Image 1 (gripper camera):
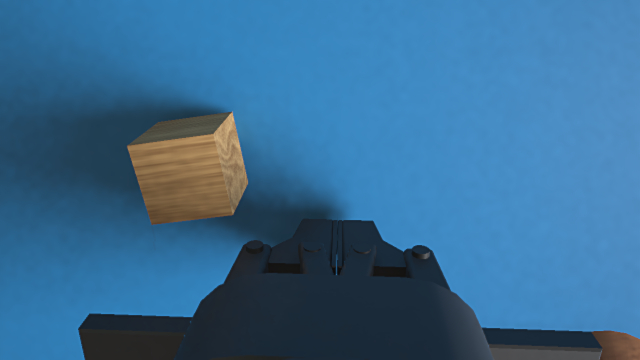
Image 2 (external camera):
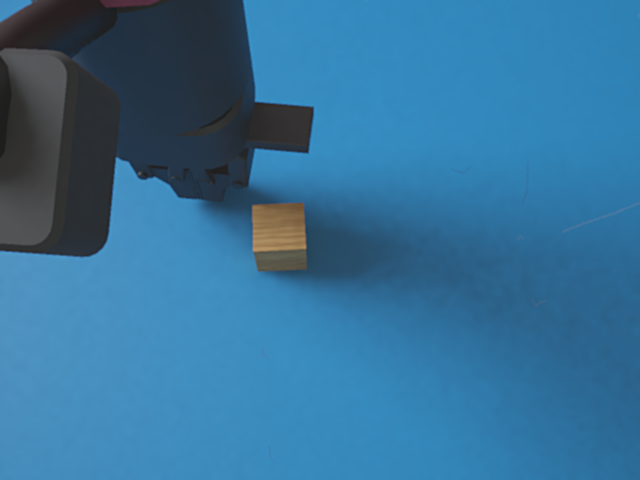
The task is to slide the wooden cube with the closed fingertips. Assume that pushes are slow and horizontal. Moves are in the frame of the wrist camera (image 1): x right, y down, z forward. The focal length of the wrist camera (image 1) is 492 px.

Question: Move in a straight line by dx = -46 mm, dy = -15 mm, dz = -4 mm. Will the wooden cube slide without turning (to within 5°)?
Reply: No.
